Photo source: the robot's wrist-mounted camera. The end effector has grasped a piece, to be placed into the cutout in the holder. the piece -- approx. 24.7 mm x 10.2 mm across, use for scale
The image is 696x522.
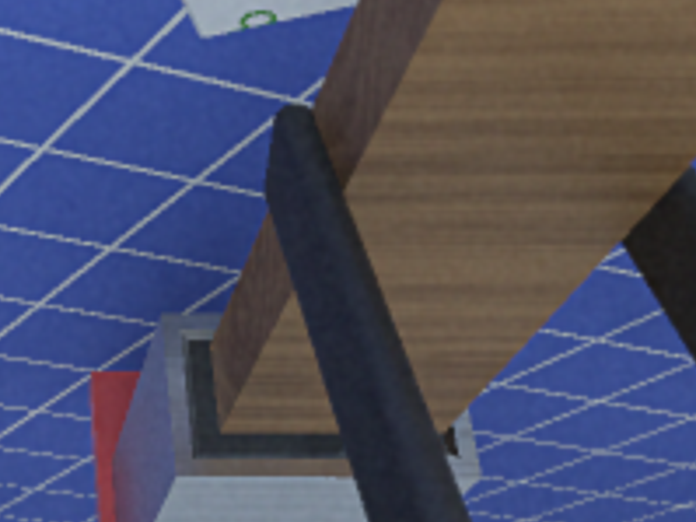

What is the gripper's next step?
It's lined up and straight, so push it straight in.
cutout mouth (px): (316, 392)
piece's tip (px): (325, 388)
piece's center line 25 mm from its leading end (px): (382, 300)
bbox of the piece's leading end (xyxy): [210, 344, 444, 432]
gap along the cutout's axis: 4.1 mm
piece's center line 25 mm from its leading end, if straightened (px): (382, 300)
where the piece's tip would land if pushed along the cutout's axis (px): (317, 400)
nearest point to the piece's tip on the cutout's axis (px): (324, 380)
